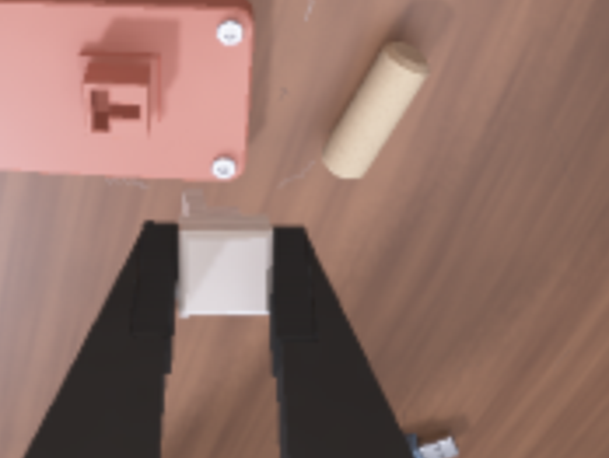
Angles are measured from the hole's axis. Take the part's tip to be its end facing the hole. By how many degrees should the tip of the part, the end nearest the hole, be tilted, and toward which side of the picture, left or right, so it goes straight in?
3° to the right
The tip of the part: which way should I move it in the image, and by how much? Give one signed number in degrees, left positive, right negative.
-3°
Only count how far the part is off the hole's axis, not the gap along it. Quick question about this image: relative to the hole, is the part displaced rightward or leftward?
It's displaced rightward.
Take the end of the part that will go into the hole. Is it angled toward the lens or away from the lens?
Away from the lens
